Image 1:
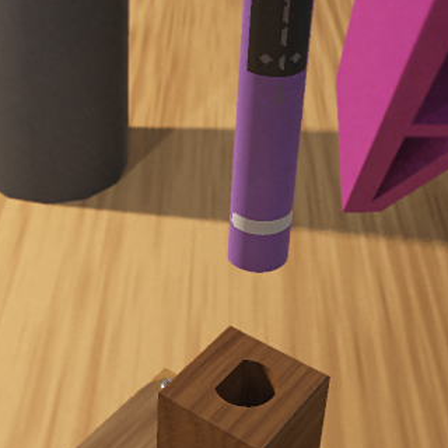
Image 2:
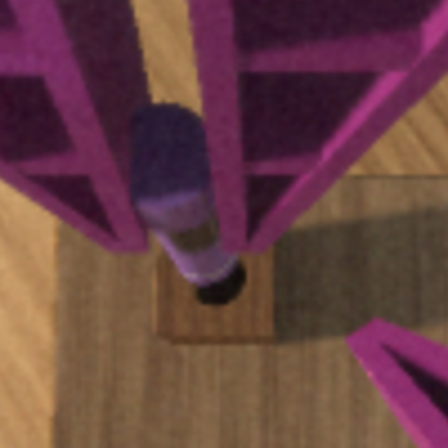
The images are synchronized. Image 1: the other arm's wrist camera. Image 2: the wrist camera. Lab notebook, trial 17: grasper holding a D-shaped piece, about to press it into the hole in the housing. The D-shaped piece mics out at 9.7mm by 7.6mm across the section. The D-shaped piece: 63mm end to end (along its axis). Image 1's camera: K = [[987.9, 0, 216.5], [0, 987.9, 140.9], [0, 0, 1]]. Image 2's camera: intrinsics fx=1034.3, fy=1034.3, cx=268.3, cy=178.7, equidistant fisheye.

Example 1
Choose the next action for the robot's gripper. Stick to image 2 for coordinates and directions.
It's lined up and straight, so push it straight in.
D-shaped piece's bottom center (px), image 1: [256, 252]
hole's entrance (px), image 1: [245, 382]
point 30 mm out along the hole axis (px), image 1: [257, 239]
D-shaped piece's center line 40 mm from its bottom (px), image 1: [276, 14]
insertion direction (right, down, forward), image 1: [-0.05, 0.85, 0.52]
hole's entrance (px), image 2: [215, 275]
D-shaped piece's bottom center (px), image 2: [204, 251]
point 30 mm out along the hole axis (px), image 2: [205, 250]
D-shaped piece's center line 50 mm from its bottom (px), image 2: [174, 183]
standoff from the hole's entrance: 27.2 mm
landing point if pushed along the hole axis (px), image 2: [213, 273]
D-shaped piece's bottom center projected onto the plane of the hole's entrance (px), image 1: [245, 381]

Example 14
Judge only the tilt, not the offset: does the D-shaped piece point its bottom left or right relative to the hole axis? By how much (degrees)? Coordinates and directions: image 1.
0 degrees
